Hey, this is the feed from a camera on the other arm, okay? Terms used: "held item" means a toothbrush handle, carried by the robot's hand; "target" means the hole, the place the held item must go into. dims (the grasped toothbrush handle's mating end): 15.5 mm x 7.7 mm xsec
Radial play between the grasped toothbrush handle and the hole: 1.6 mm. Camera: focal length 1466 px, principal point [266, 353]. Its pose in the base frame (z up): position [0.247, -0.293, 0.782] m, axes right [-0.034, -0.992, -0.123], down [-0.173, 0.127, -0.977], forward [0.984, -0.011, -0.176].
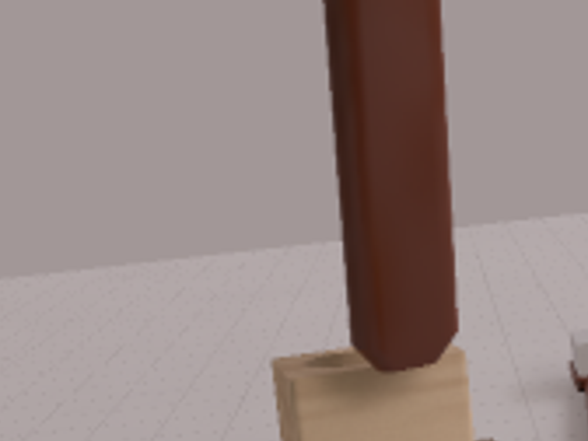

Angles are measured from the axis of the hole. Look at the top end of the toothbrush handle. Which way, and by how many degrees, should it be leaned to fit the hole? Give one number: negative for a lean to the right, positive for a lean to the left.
+2°

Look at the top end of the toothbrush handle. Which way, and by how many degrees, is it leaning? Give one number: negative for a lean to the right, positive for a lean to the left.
-2°

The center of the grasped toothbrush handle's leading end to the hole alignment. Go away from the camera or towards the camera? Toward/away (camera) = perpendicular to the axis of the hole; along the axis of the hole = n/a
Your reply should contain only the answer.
Away

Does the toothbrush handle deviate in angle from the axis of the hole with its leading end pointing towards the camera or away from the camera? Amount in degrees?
Away, 9°

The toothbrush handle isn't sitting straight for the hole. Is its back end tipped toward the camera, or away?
Toward

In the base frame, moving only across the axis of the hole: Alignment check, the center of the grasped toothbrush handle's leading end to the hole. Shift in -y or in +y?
+y

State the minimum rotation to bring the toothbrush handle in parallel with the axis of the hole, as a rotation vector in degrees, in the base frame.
[-1, 9, 0]

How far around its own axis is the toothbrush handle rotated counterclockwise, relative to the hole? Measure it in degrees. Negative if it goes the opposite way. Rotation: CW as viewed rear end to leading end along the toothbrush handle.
8

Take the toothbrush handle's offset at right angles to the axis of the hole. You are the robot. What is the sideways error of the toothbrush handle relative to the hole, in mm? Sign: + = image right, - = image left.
+5.7 mm

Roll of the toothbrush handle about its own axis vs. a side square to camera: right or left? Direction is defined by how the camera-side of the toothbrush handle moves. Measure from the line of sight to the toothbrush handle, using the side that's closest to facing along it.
Right

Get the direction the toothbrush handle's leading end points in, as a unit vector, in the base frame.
[0.16, 0.02, -0.99]

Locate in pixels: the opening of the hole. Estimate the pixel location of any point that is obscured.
[365, 356]

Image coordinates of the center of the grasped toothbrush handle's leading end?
[406, 363]

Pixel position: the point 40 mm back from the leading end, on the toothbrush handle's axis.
[387, 74]

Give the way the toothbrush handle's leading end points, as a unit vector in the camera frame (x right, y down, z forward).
[0.09, 0.94, 0.33]

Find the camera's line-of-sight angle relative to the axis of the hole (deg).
79°

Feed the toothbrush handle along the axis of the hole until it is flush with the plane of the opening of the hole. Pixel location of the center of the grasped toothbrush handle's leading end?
[407, 367]
